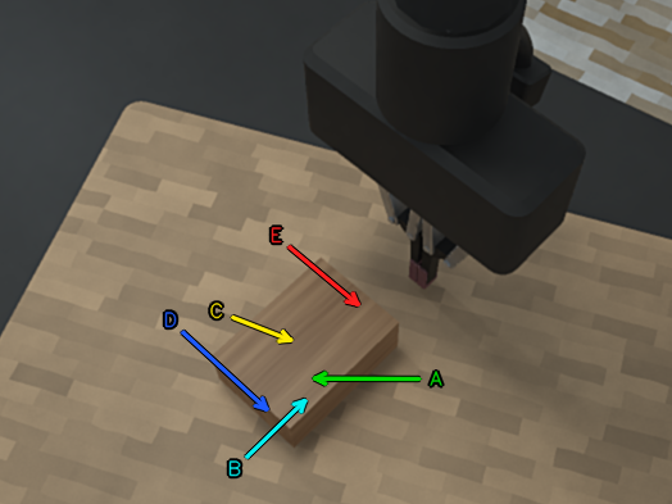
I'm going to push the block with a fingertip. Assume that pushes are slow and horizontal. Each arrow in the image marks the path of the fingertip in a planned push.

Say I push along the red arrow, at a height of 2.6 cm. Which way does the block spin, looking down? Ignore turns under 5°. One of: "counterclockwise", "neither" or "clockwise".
clockwise
